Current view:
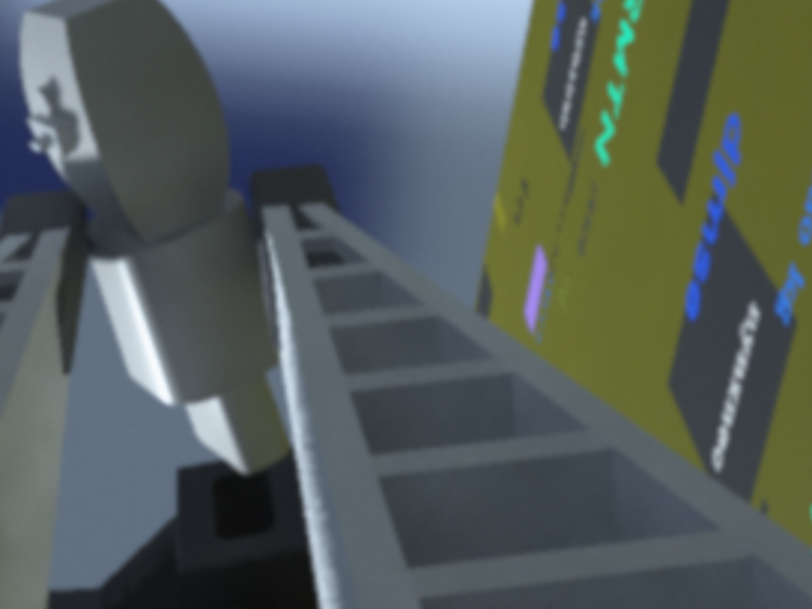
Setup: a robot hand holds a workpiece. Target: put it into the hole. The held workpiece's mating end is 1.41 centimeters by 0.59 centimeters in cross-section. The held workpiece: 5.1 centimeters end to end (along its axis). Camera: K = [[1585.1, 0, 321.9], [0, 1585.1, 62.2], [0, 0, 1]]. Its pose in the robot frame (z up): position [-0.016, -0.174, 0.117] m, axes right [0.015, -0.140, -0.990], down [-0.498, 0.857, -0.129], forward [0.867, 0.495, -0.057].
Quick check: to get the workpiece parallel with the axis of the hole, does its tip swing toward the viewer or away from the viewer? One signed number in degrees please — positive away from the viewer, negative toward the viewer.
-0.9
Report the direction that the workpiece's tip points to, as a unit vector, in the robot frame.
[-0.23, 0.87, -0.43]
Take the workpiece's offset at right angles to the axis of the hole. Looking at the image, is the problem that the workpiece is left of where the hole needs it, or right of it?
It's right of it.
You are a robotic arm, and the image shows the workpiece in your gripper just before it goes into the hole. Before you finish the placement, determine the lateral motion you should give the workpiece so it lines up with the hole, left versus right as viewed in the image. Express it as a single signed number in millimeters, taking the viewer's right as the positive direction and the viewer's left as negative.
-1 mm
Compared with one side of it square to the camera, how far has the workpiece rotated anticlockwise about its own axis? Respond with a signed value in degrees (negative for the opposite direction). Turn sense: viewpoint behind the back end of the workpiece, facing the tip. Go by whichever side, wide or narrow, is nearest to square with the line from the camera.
17.0
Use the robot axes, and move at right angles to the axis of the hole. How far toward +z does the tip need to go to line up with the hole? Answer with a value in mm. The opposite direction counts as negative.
1
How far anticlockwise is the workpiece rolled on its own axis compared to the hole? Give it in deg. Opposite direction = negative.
23.3
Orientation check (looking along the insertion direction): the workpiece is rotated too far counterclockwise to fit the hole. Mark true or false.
True
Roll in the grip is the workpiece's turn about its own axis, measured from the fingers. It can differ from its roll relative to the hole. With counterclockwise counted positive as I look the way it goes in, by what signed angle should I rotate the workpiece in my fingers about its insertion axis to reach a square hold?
-23.5°
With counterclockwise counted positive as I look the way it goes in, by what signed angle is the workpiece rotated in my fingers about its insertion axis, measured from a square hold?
23.5°
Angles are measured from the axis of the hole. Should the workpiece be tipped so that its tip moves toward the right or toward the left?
Its tip should move toward the left.
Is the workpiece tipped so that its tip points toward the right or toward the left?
Its tip points toward the right.
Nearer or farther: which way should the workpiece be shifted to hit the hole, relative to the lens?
Farther
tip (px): (244, 443)
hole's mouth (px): (242, 502)
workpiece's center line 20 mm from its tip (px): (183, 276)
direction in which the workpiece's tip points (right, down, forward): [0.30, 0.92, 0.26]
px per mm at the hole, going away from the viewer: 4.5
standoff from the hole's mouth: 8 mm
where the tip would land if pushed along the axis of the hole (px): (255, 507)
